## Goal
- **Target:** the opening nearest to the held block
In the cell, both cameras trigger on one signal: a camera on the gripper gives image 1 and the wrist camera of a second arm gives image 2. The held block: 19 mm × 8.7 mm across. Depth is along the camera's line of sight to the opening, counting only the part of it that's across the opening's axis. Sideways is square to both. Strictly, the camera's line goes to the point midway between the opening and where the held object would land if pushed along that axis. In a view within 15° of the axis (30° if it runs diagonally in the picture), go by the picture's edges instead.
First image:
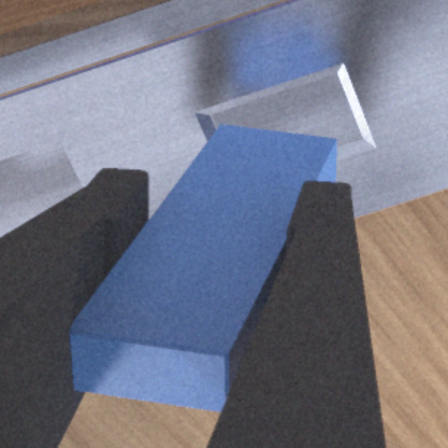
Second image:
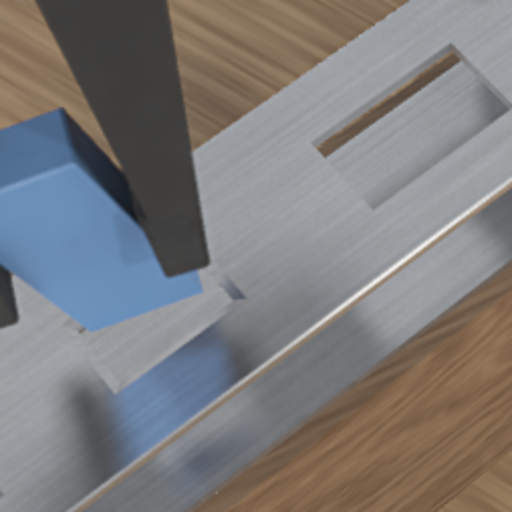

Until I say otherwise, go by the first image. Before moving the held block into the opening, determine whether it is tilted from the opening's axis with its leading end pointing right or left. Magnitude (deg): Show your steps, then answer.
Leading end at (279, 154)
50 mm back along its center line: (157, 358)
If it were straight, that would be at (226, 335)
The difference has a component of 61.0 px left
At about 8.69 px/mm, that's 61.0 / 8.69 = 7.0 mm
Its rear end leans asin(7.0 / 50) = 8° that way, so its leading end points right
Final answer: 8° right
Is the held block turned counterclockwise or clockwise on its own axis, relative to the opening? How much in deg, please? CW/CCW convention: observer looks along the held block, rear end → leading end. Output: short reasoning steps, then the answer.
Across its leading end, its midline runs from (224, 147) to (334, 161)
Matched to the opening, that would run from (228, 166) to (330, 141)
So it's rolled about 23° clockwise
Final answer: 23° clockwise
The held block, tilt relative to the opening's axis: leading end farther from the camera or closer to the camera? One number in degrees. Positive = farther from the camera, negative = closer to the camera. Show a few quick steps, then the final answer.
Leading end at (279, 154)
50 mm back along its center line: (157, 358)
If it were straight, that would be at (226, 335)
The difference has a component of 42.9 px farther from the camera
At about 7.43 px/mm, that's 42.9 / 7.43 = 5.8 mm
Its rear end leans asin(5.8 / 50) = 7° that way, so its leading end points closer to the camera
Final answer: -7
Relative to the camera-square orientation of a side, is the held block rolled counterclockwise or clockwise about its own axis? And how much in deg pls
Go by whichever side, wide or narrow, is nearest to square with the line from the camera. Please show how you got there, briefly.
Across its leading end, its midline runs from (224, 147) to (334, 161)
Square to the camera, that would run from (229, 125) to (328, 182)
So it's rolled about 26° counterclockwise
Final answer: 26° counterclockwise
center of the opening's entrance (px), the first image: (286, 130)
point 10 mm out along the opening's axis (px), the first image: (278, 155)
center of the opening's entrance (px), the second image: (153, 311)
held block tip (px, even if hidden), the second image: (141, 288)
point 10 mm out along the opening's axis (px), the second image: (140, 285)
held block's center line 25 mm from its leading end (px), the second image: (82, 234)
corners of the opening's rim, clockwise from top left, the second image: (74, 326), (187, 245), (231, 297), (118, 380)
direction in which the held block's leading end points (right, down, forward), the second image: [0.12, 0.29, 0.95]
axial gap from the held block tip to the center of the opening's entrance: 9.3 mm
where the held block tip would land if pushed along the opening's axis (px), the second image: (153, 312)
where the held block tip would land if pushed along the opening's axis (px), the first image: (285, 131)
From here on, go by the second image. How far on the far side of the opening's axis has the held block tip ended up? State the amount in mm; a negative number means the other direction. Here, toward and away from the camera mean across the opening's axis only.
-0.2
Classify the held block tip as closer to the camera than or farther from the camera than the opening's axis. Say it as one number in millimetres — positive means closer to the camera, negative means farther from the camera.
0.2
